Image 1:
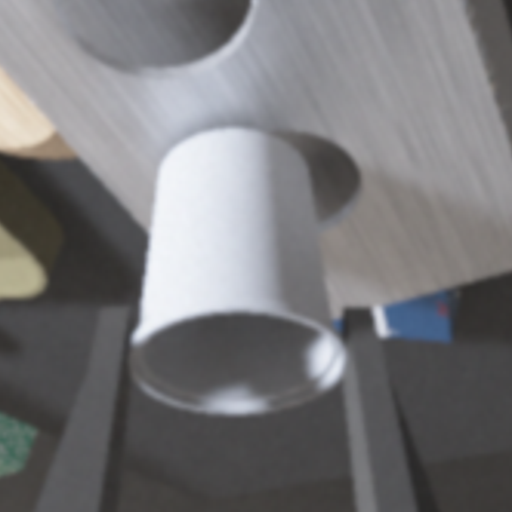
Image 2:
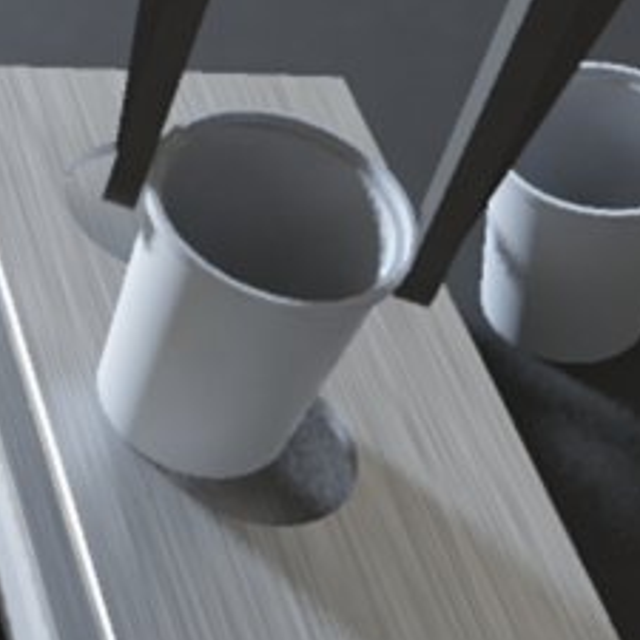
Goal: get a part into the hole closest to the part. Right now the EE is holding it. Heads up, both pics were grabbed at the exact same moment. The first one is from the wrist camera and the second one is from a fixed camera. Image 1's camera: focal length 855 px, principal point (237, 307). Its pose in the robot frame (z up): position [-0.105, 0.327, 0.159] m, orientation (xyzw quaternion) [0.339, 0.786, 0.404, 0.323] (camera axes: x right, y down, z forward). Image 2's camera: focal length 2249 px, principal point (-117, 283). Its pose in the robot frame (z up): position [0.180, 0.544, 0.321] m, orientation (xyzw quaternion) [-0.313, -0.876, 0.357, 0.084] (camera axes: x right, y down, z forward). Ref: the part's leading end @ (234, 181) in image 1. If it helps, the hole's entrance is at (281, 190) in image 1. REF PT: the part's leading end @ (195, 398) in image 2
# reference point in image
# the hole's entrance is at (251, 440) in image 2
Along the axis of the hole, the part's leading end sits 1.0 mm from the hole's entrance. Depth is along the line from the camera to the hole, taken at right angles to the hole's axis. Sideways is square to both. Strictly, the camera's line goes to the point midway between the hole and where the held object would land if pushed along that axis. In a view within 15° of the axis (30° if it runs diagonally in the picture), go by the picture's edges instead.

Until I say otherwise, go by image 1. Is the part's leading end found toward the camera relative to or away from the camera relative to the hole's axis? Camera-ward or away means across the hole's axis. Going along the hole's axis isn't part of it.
Toward
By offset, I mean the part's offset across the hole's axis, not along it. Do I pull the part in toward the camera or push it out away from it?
Push it out away from the camera, 4.0 mm.
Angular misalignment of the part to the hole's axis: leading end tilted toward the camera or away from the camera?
Toward
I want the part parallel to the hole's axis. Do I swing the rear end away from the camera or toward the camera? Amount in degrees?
Toward, 3.1°
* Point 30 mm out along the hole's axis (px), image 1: (287, 306)
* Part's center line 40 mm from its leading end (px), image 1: (237, 351)
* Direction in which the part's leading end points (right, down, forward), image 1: [-0.01, -0.84, 0.54]
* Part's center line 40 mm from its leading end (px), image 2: (276, 218)
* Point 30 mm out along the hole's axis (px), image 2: (315, 301)
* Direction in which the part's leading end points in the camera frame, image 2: [-0.18, 0.66, 0.72]
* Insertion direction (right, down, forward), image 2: [-0.19, 0.70, 0.69]
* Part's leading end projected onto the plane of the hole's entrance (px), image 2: (193, 402)
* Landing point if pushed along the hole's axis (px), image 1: (234, 178)
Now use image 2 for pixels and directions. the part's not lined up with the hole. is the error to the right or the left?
to the left
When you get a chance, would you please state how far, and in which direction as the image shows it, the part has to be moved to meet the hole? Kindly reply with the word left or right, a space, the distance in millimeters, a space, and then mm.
right 10.2 mm
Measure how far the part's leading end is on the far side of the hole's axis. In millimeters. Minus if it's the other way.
2.4
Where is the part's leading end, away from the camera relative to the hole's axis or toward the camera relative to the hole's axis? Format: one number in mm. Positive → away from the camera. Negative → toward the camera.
2.4
